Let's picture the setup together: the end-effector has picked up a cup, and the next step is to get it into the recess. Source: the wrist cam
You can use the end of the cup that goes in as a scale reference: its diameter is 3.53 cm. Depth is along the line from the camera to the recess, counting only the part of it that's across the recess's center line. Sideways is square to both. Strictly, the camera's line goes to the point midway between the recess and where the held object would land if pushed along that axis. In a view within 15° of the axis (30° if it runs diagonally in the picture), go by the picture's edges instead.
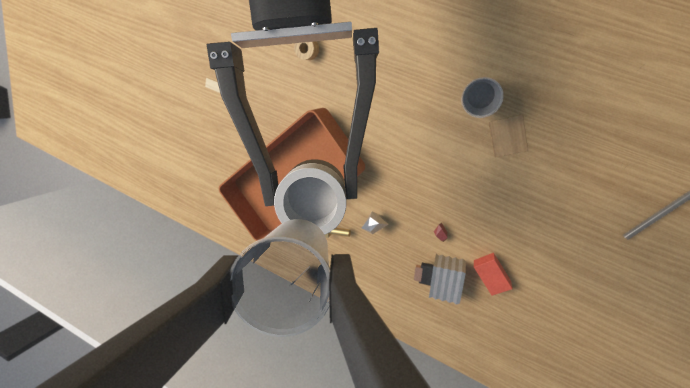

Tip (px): [298, 247]
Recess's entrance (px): [310, 203]
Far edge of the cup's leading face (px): [288, 274]
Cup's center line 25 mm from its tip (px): [292, 262]
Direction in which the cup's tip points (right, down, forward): [-0.01, -0.14, 0.99]
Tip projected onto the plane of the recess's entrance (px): [309, 216]

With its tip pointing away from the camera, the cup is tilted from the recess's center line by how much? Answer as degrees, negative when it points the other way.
+6

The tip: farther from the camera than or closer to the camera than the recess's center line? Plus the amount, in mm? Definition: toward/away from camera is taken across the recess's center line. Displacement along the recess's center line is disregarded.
10 mm farther
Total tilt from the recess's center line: 6 degrees
